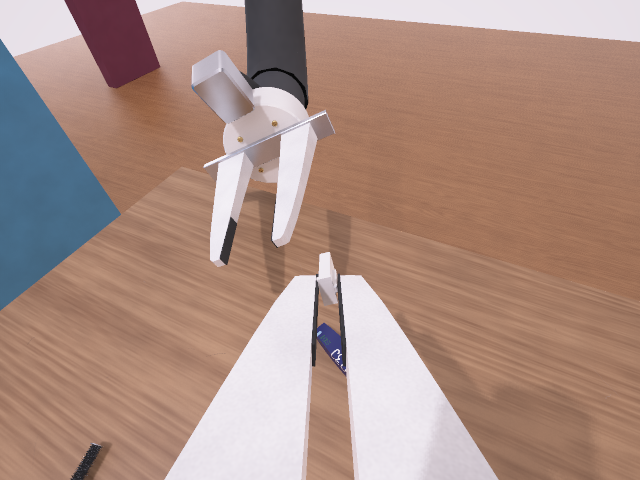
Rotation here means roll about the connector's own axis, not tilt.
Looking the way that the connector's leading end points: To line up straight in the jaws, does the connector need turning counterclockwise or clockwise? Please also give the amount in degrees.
14 degrees clockwise
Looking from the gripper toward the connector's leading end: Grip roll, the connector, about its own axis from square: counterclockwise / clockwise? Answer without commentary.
counterclockwise
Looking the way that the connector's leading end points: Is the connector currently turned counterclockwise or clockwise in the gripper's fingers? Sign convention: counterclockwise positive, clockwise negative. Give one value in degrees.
14
